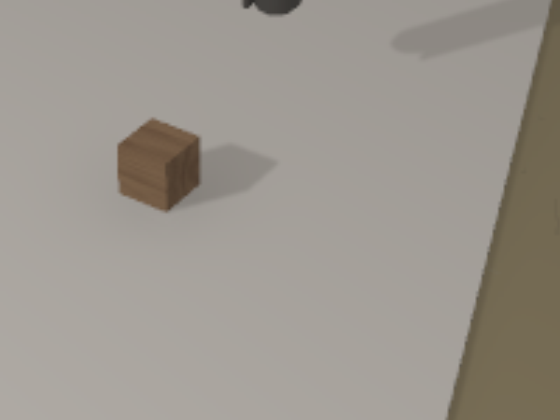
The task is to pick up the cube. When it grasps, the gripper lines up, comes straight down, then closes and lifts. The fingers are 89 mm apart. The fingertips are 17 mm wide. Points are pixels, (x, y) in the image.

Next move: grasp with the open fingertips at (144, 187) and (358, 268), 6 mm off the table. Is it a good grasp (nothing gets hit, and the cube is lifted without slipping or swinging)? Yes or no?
No
